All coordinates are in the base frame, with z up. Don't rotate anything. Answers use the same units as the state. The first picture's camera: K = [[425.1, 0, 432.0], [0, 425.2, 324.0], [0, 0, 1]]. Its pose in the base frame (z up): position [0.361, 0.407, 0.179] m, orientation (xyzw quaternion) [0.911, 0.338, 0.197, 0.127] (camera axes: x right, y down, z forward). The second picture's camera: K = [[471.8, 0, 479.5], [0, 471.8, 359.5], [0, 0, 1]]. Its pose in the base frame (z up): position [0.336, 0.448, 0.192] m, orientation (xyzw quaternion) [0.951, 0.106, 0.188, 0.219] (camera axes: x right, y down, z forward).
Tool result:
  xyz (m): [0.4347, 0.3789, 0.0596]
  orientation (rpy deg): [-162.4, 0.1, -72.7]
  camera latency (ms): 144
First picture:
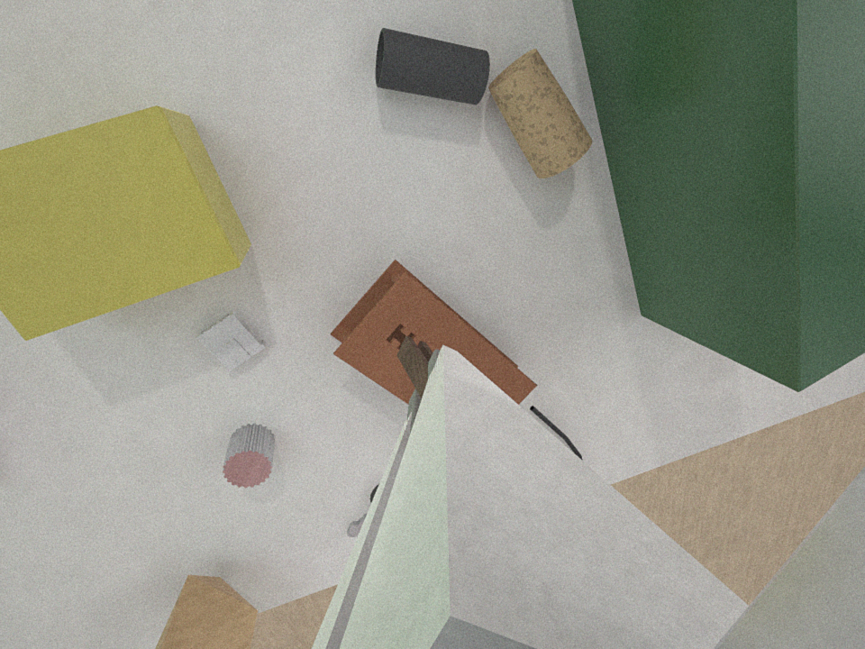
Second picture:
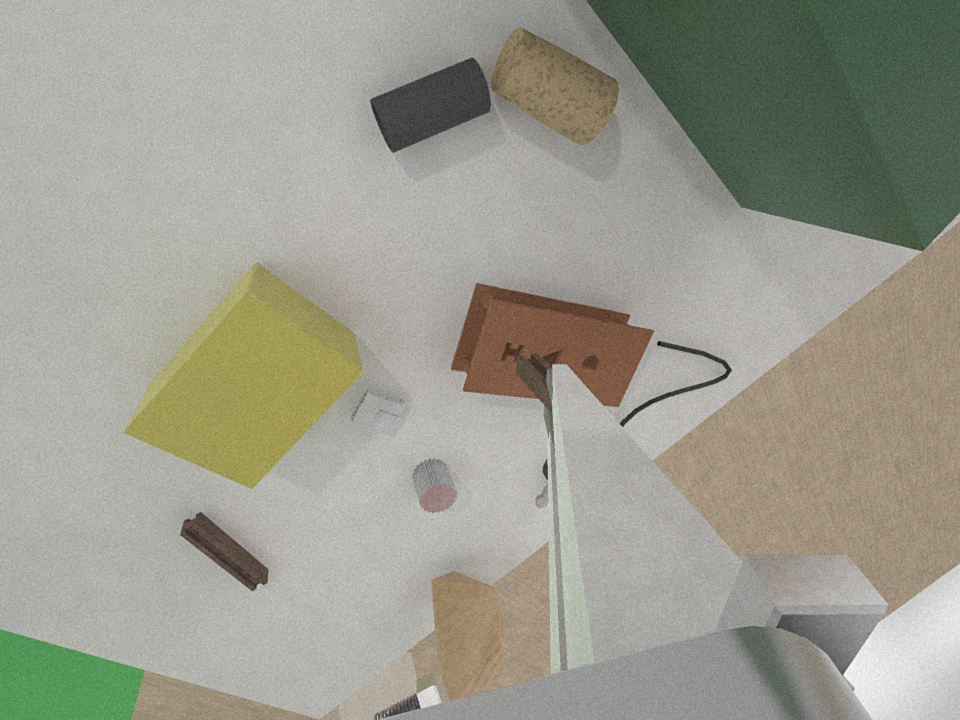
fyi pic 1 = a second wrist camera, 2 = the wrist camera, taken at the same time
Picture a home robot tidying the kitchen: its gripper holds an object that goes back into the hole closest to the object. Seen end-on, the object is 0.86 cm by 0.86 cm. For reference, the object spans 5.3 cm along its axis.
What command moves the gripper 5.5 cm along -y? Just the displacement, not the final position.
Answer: [0.0000, -0.0550, 0.0000]
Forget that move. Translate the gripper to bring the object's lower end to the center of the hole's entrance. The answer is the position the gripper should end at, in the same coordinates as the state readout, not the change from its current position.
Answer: [0.4342, 0.3775, 0.0477]
